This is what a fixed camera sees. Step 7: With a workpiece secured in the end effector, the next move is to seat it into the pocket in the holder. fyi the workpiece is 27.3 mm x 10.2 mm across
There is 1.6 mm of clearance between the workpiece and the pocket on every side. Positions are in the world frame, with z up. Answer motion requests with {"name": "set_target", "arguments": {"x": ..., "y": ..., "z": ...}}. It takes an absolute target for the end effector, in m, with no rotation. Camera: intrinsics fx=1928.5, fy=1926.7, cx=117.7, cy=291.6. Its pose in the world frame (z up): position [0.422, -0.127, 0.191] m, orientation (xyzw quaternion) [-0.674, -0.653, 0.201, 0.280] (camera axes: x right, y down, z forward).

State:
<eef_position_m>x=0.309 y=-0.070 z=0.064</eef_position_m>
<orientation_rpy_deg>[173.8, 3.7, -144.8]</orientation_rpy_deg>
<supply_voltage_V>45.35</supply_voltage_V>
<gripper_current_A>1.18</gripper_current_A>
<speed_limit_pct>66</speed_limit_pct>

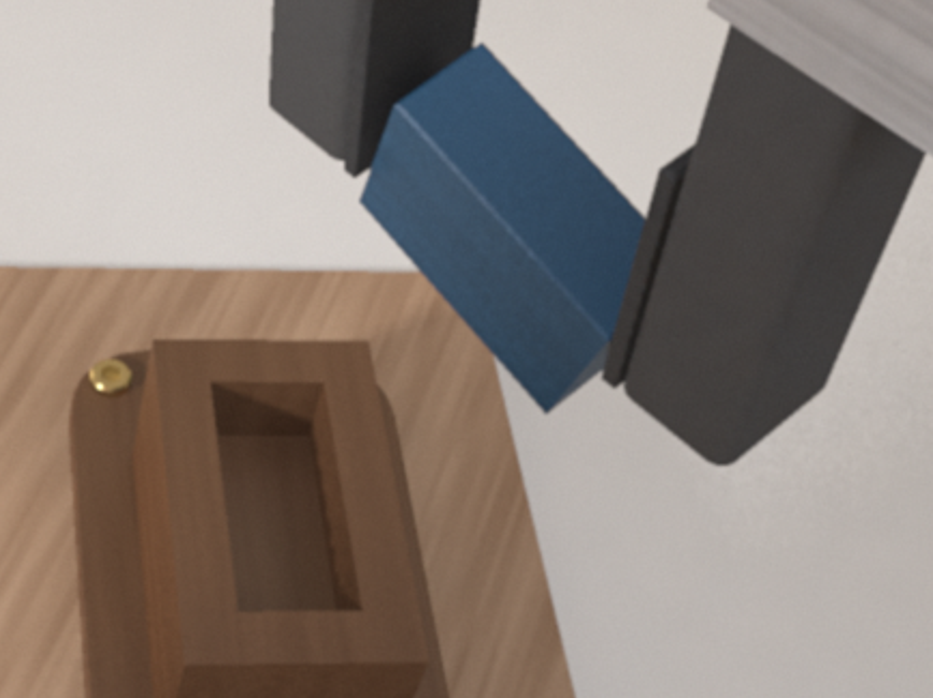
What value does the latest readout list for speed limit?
66%
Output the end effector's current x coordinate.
0.309
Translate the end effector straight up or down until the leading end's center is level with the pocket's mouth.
{"name": "set_target", "arguments": {"x": 0.309, "y": -0.070, "z": 0.026}}
